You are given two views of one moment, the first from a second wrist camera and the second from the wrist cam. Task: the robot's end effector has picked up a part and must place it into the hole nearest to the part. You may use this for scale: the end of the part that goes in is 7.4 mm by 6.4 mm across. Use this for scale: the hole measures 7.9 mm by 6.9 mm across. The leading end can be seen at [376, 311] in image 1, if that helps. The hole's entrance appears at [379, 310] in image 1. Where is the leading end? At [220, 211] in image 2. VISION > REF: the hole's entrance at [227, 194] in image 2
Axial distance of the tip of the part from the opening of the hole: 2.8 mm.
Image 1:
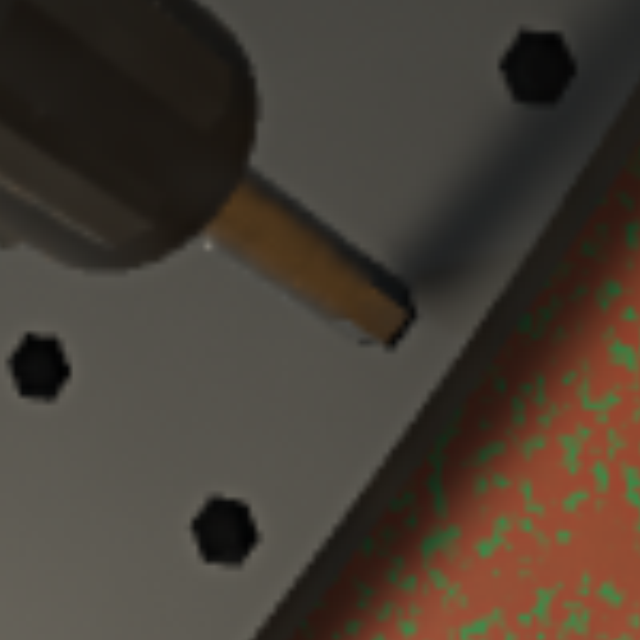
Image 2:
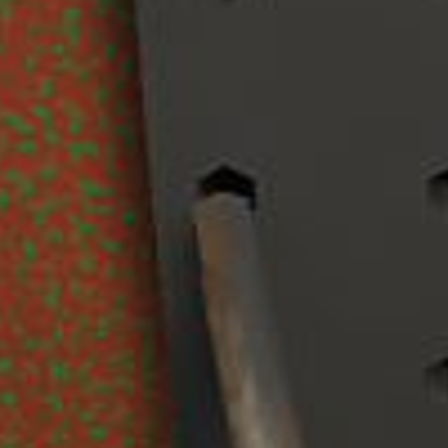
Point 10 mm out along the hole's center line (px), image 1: [339, 318]
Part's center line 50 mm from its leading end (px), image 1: [129, 135]
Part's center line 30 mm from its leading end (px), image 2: [262, 417]
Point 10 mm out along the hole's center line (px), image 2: [219, 240]
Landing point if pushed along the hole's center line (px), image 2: [222, 198]
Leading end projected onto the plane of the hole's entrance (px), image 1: [387, 309]
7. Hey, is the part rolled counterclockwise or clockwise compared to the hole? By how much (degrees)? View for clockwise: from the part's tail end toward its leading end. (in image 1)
0.0°
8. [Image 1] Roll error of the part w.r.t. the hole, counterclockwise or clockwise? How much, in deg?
0.0°
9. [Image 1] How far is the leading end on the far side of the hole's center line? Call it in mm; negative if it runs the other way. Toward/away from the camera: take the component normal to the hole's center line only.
-0.8
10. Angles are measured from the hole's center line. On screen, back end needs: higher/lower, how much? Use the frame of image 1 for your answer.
Lower, 19.3°
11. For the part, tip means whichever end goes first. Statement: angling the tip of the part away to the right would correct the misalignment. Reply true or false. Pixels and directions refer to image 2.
true
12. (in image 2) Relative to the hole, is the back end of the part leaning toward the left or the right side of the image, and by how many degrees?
Toward the right side, 15.3 degrees
